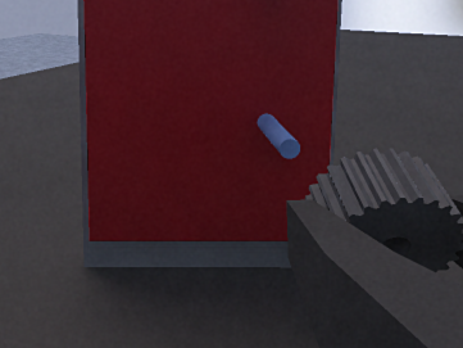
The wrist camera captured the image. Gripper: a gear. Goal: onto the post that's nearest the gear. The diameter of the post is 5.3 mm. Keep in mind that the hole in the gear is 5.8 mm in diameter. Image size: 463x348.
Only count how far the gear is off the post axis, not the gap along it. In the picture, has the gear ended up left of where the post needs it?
No
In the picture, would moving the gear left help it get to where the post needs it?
Yes
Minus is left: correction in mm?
-7.6 mm
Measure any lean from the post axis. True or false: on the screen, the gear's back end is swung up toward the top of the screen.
False
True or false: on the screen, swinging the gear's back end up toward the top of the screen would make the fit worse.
False
